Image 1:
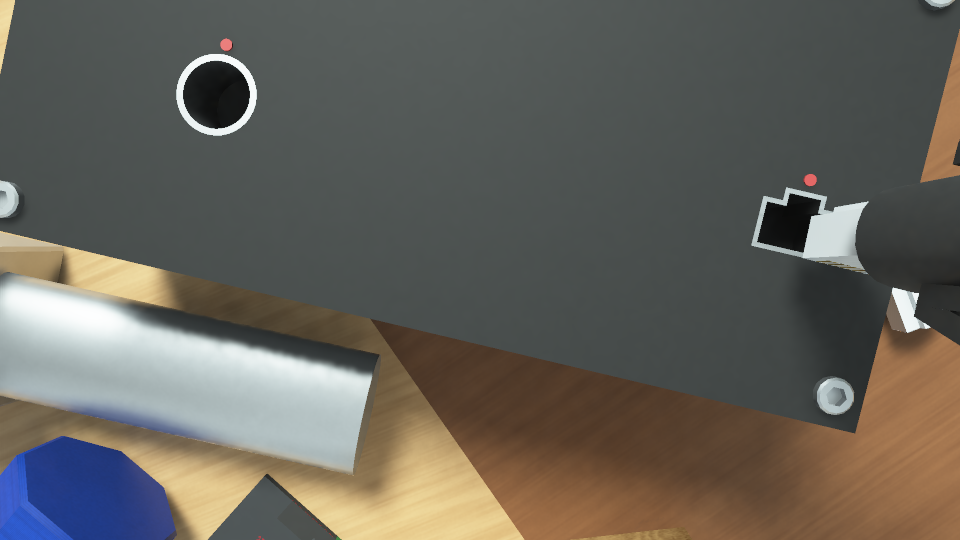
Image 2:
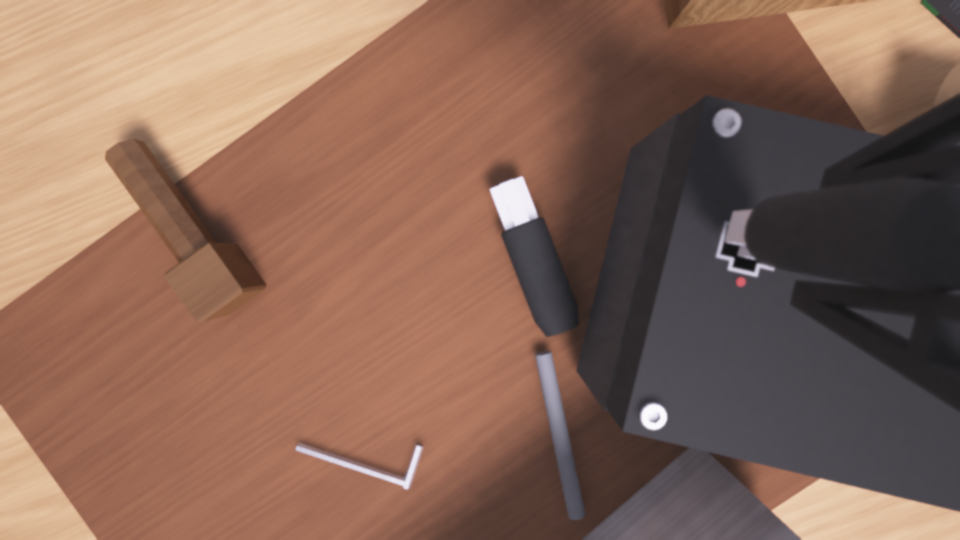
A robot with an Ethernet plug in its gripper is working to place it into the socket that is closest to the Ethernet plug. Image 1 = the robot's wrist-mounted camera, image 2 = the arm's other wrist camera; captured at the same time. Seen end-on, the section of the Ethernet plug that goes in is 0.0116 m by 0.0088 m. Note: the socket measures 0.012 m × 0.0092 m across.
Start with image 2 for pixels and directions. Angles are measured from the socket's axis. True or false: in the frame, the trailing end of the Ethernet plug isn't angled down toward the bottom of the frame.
False
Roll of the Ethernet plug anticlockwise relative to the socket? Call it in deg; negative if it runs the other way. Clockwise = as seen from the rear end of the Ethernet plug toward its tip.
0.0
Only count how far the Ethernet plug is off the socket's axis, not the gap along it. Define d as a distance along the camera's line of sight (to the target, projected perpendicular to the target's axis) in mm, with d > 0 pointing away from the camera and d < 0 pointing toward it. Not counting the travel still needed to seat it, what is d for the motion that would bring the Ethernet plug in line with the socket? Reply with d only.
3
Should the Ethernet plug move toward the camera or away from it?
away
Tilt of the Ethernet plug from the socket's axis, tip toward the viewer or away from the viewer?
Away
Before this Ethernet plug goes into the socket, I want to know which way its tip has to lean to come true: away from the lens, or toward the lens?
Toward the lens
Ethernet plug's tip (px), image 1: (840, 245)
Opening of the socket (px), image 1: (797, 229)
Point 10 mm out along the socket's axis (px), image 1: (824, 228)
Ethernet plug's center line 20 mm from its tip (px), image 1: (936, 238)
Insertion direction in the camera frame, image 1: [0.02, -0.04, 1.00]
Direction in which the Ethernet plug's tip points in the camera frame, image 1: [-0.09, 0.01, 1.00]
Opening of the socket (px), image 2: (749, 245)
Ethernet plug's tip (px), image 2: (756, 232)
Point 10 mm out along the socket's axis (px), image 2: (773, 245)
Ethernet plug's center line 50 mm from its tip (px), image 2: (930, 237)
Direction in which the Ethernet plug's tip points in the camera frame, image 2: [0.14, -0.08, 0.99]
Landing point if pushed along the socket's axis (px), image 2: (736, 234)
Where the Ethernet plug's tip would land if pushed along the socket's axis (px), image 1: (815, 245)
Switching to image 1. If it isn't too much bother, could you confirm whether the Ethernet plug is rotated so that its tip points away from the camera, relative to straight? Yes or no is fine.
No
